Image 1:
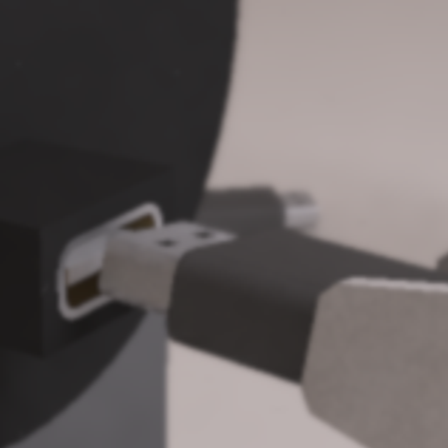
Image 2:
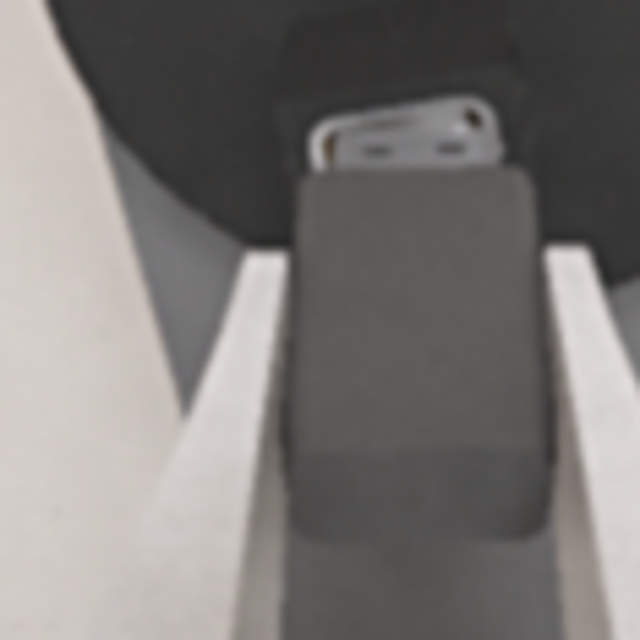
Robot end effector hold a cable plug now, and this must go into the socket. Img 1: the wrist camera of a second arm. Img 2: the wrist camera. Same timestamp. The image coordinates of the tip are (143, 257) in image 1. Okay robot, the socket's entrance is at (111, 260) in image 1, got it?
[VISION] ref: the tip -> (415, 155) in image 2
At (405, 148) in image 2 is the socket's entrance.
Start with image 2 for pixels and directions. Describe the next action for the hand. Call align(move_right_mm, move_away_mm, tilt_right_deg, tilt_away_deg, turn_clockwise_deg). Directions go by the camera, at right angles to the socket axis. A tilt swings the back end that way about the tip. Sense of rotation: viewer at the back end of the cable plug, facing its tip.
align(-0.9, 0.8, -1, -3, -10)
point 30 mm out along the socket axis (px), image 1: (414, 334)
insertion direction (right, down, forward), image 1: [-0.71, -0.25, 0.66]
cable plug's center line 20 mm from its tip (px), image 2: (416, 285)
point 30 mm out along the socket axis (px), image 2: (401, 330)
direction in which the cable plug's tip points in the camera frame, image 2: [0.00, -0.49, 0.87]
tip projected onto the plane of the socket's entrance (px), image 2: (415, 140)
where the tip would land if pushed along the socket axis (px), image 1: (117, 251)
